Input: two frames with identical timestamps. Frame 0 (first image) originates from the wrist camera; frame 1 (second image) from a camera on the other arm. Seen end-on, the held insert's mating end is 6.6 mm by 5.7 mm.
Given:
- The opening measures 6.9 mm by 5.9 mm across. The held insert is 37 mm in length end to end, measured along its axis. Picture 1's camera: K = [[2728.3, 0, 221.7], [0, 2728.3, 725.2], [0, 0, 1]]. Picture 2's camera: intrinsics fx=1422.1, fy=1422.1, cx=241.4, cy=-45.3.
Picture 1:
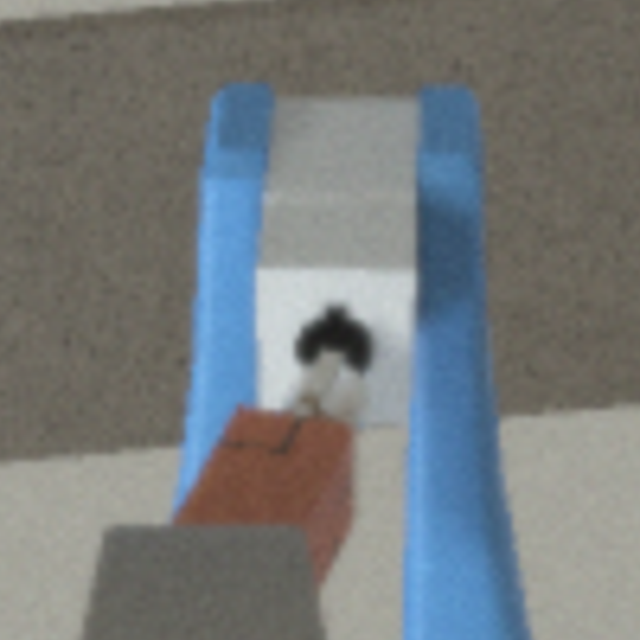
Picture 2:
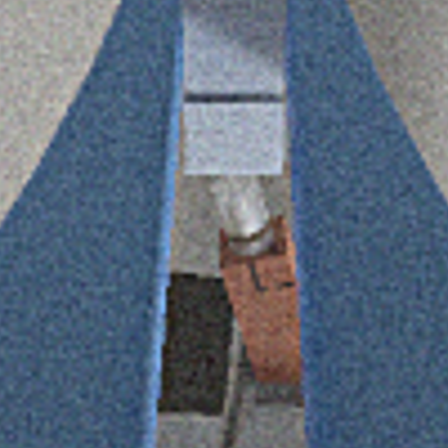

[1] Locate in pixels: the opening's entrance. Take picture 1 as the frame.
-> (335, 349)

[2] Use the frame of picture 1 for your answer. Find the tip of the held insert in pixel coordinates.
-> (333, 394)

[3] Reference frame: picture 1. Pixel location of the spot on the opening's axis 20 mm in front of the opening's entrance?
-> (325, 505)

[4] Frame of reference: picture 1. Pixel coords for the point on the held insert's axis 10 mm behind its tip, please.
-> (291, 473)

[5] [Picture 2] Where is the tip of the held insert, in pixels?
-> (234, 183)

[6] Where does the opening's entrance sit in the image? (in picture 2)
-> (234, 141)

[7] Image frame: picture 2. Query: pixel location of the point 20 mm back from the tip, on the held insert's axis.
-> (274, 310)

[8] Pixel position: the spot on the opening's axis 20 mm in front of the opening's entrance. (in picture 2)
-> (235, 273)

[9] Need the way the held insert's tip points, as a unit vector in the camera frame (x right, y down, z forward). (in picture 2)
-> [-0.26, -0.88, -0.40]

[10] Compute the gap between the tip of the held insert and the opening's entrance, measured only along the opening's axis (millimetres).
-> 6 mm

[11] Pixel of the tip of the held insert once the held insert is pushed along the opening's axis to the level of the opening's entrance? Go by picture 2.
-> (234, 141)

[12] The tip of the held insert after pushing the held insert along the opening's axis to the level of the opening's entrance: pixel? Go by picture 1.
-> (336, 348)

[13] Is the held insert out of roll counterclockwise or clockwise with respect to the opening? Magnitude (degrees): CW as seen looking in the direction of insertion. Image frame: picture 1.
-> Clockwise, 1 deg

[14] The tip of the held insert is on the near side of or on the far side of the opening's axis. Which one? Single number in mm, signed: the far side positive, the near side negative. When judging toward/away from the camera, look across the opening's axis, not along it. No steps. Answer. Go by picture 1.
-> 0

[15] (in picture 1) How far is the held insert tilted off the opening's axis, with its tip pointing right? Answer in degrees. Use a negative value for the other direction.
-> 15

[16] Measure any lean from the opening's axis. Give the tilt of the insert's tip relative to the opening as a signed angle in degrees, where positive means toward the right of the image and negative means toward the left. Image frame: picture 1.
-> +15°

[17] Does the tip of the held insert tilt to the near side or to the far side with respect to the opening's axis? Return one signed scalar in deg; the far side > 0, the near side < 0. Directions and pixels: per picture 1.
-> -3
